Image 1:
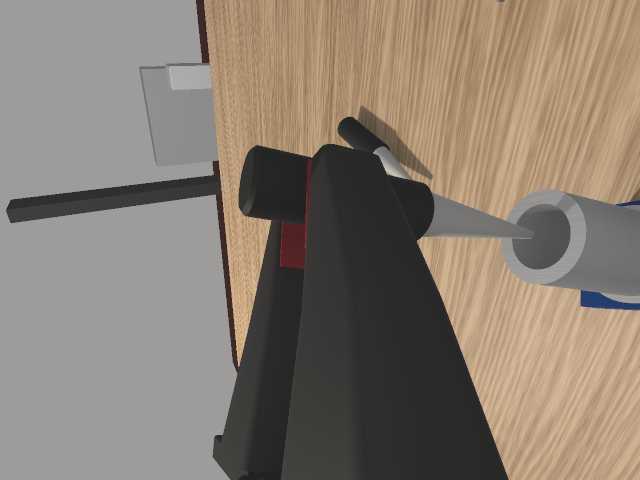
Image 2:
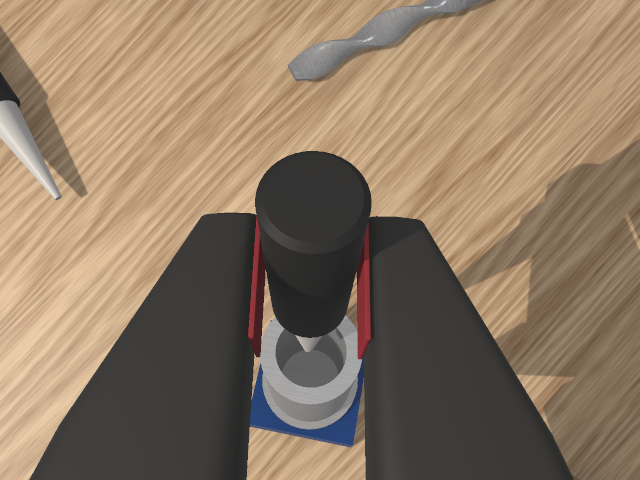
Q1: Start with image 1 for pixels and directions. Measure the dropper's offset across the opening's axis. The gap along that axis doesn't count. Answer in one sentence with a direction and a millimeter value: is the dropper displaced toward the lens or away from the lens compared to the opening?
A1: It is displaced 1 mm away from the lens.
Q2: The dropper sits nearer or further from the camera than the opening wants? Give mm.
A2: Further, 1 mm.
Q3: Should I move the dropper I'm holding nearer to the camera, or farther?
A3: I should move it nearer.
